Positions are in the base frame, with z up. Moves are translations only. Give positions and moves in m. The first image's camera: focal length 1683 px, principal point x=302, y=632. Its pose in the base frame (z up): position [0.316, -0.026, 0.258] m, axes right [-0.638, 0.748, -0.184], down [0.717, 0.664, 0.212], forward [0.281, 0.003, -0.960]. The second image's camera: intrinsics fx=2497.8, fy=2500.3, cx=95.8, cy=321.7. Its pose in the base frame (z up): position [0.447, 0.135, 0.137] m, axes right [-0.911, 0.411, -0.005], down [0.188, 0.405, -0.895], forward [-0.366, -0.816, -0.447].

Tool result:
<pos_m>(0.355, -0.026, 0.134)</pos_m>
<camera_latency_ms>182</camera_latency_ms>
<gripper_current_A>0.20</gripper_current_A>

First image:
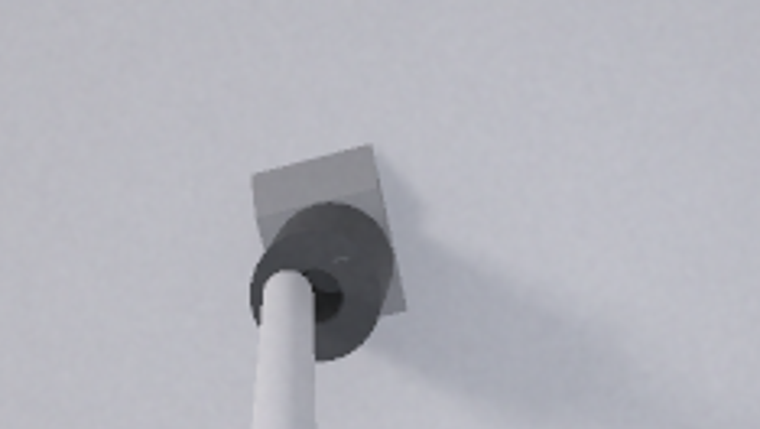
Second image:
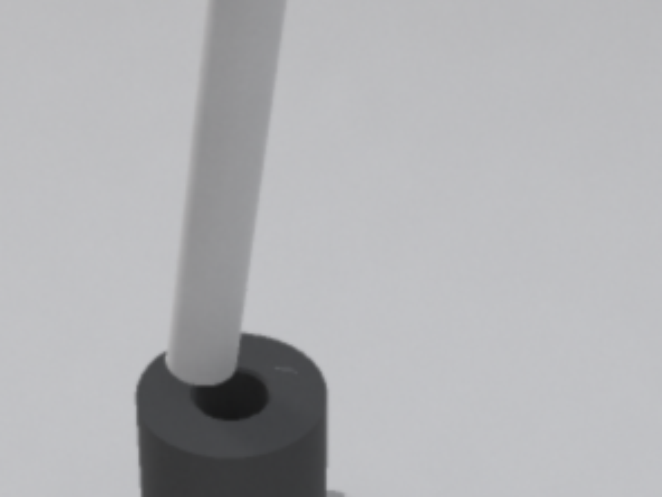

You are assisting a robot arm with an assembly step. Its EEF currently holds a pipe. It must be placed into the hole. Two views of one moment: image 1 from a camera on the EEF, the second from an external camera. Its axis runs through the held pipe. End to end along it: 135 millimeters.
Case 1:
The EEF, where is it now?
(0.355, -0.026, 0.134)
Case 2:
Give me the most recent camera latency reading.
182 ms
